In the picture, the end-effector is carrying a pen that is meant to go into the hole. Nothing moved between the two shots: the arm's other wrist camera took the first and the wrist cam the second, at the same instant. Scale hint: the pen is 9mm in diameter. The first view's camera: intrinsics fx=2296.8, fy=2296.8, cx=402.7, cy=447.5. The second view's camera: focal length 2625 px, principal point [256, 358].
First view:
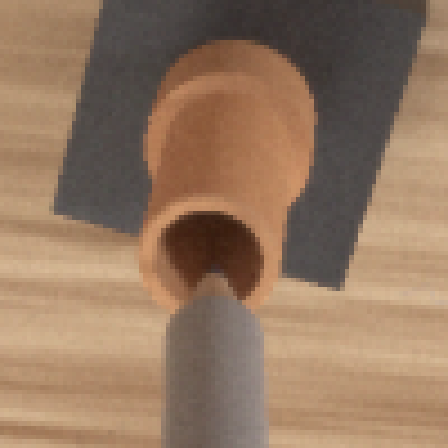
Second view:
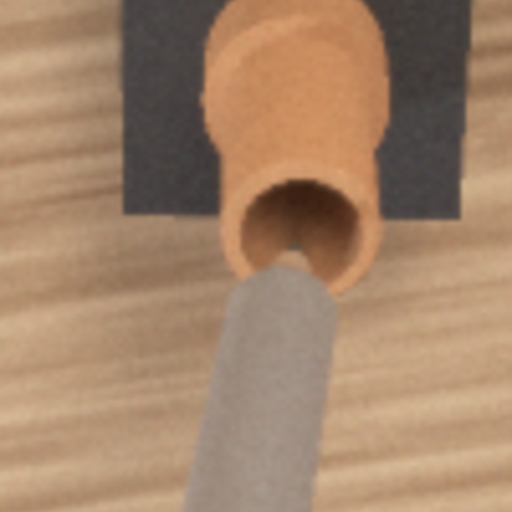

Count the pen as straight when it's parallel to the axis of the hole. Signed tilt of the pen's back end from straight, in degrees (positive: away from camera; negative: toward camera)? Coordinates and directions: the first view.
+2°
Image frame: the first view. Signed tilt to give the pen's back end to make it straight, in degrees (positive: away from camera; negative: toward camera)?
-2°
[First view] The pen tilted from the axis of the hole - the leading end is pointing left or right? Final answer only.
Left
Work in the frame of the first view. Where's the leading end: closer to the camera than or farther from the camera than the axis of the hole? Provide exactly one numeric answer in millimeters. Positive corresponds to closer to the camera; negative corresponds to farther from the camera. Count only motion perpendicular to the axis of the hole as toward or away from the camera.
0
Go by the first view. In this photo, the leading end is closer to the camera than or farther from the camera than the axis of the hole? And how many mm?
0 mm
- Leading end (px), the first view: [213, 269]
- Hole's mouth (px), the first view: [208, 260]
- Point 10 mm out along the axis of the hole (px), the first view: [200, 305]
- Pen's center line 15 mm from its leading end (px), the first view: [214, 347]
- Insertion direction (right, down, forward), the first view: [0.00, -0.48, 0.88]
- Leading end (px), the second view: [294, 248]
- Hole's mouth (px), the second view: [301, 235]
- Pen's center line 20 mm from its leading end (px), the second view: [275, 352]
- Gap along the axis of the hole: 2 mm
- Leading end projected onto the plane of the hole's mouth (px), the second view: [294, 237]
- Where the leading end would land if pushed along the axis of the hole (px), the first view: [215, 260]
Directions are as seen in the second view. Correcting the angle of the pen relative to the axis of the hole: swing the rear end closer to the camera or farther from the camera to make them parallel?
Farther
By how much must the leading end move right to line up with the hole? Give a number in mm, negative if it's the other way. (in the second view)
1
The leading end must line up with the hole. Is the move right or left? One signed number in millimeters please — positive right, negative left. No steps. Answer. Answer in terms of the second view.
1
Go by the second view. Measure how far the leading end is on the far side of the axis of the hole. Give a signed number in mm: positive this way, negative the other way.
0
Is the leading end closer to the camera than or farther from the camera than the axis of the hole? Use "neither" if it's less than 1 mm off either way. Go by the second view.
neither
